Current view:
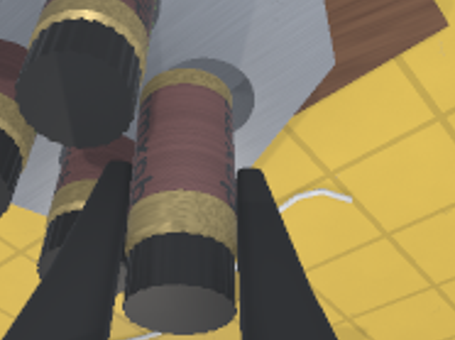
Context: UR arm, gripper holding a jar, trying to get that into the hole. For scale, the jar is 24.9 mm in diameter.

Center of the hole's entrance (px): [203, 101]
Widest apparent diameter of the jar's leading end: 77 px
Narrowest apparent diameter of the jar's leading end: 55 px
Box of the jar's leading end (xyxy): [147, 68, 224, 124]
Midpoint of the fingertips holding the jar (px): [184, 177]
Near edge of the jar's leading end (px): [187, 68]
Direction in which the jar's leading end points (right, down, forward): [0.03, -0.78, 0.62]
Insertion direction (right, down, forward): [0.05, -0.68, 0.73]
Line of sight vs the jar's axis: 45 degrees
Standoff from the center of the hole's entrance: 1.7 mm
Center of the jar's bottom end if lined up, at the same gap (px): [203, 104]
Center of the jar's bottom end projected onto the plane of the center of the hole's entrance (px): [186, 94]
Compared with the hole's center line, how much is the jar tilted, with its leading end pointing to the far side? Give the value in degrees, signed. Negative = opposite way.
-8
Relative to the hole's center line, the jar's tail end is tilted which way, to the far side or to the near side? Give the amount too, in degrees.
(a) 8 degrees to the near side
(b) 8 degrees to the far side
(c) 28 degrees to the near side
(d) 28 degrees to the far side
b
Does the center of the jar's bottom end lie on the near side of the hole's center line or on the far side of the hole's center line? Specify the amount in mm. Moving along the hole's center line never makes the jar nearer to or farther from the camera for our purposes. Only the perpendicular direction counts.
Near side, 2.1 mm
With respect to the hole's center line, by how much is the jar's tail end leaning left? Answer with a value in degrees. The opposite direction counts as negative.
-1
